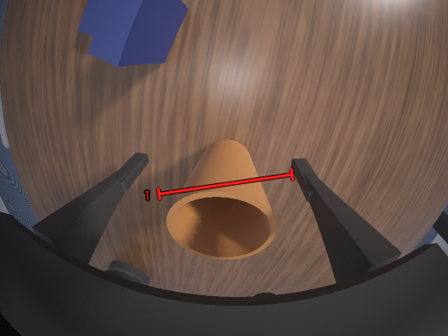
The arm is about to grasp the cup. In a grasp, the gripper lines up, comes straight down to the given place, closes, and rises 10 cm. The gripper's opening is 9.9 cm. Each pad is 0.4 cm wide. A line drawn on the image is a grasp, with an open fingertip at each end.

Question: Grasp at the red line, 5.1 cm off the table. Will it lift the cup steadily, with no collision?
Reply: Yes
